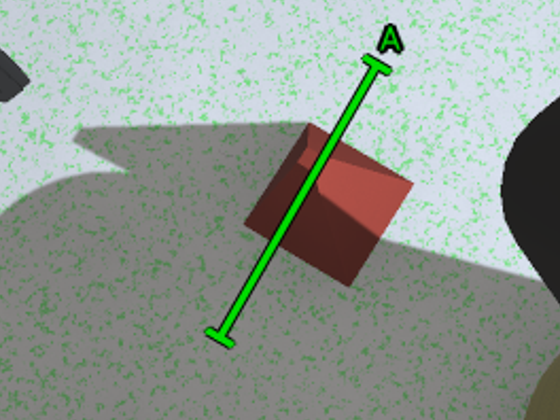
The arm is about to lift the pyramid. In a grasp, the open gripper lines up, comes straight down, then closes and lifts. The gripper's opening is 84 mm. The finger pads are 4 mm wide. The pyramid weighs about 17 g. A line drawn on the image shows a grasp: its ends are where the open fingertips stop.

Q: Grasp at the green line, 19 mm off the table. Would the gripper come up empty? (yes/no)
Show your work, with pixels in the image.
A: Open fingertips: [219, 337] and [376, 64]
Way in: clear.
The fingers overlap it by 21 mm from their tips.
Width at the pads: 20 mm
Once gripped, the pads press on it about 20° from head-on.
Weight: about 17 g
Center of mass: [324, 192], 3 mm horizontally from the middle of where it's gripped
The pads can hold that.
Answer: no
